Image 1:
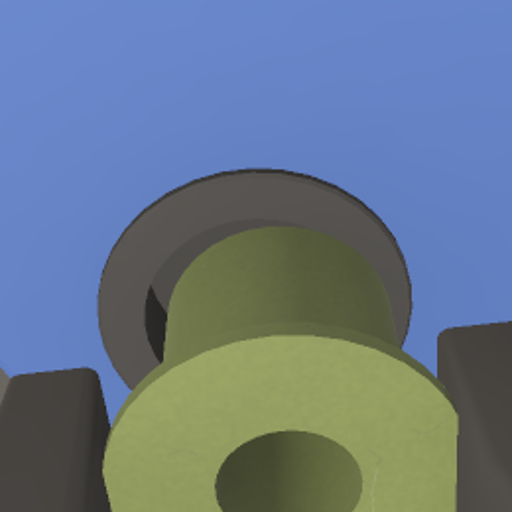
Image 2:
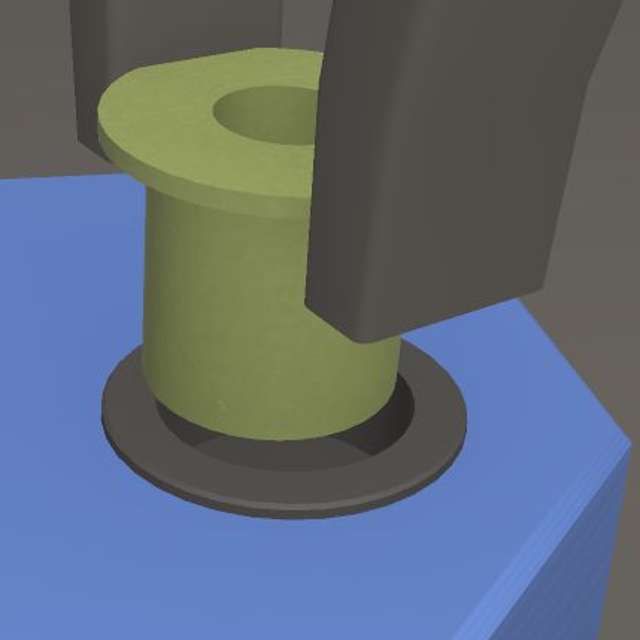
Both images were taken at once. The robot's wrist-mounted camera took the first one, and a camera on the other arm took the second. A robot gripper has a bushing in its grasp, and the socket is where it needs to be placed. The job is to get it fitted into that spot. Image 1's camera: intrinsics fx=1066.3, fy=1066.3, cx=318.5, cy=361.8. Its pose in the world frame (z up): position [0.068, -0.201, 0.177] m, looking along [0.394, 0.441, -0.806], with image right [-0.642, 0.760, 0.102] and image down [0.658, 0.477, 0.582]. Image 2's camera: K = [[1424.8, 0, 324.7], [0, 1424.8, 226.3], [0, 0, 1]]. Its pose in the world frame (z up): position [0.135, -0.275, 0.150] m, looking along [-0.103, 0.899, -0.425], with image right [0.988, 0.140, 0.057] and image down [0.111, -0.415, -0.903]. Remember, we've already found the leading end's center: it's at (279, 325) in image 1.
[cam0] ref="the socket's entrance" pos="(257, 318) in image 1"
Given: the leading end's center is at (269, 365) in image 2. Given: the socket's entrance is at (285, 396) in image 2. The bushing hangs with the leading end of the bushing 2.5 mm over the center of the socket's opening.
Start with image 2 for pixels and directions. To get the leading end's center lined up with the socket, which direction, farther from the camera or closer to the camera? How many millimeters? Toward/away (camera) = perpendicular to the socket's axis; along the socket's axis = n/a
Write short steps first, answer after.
Image 2: leading end at (269, 365), socket at (285, 396)
Image 1: leading end at (279, 325), socket at (257, 318)
Let g be the gap along the axis, d the offset away from image 2's camera, and s the offset to the right in image 2
s ≈ -1.7 mm
In image 2 it looks 3.0 mm out along the axis: 0.85 g + 0.53 d = 3.0
In image 1 it looks 2.5 mm across the axis (right is positive): 0.82 d - 0.57 s = 2.5
Solving: g = 2.4 mm, d = 1.9 mm
Final answer: closer, 1.9 mm

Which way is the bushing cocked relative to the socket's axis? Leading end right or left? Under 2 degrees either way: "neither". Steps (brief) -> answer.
Leading end at (269, 365)
20 mm back along its center line: (282, 186)
If it were straight, that would be at (278, 182)
The difference has a component of 4.3 px right
At about 10.6 px/mm, that's 4.3 / 10.6 = 0.4 mm
Its back end leans asin(0.4 / 20) = 1° that way, so its leading end points left
Final answer: neither

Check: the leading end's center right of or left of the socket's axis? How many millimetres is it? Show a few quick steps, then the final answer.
Leading end at (269, 365), socket at (285, 396)
Gap along the axis ≈ 2.5 mm
Pushed straight in, it lands at (268, 386)
Its miss has a component of 17.1 px left
Scale that way ≈ 9.93 px/mm
Offset = 17.1 / 9.93 = 1.7 mm
Final answer: left, 1.7 mm

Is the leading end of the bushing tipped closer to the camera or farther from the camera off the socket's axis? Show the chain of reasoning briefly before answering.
If it were straight, the bushing would be seen about 59° from end-on
It's seen about 57° from end-on
Its back end leans 59 - 57 = 2° closer to the camera, so its leading end points farther from the camera
Final answer: farther

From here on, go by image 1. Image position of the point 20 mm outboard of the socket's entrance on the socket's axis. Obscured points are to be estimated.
(268, 427)

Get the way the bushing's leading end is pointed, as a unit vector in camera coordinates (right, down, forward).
[-0.06, -0.58, 0.81]

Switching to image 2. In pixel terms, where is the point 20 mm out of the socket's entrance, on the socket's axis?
(295, 215)

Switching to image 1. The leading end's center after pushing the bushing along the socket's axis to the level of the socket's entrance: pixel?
(278, 313)
